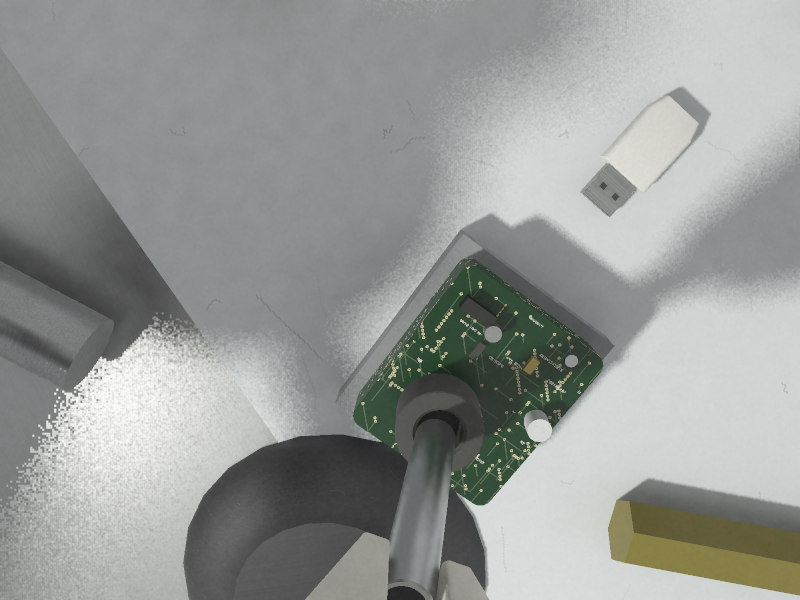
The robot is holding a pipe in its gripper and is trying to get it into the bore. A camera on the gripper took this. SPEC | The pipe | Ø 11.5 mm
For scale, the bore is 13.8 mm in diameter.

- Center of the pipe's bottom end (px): [435, 437]
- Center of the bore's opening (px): [439, 433]
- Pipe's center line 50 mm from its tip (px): [415, 544]
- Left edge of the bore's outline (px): [415, 434]
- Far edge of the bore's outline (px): [441, 455]
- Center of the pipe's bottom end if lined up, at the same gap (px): [439, 436]
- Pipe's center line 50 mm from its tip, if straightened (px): [440, 540]
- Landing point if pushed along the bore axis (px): [435, 434]

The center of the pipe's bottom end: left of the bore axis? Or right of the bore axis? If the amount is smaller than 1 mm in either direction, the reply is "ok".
Left

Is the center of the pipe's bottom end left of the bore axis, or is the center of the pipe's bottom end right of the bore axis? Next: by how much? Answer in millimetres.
Left, 1.3 mm

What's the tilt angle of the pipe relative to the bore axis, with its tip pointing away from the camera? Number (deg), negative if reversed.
-1

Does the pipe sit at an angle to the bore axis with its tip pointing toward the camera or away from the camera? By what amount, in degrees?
Toward, 1°

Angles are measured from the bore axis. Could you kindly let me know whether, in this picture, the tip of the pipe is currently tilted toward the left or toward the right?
The tip is tilted toward the right.

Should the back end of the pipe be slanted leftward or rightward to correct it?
It should be slanted rightward.

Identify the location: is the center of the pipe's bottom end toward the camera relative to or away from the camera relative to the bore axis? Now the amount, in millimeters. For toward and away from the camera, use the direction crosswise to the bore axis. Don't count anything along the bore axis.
Away, 0.2 mm
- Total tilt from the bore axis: 6°
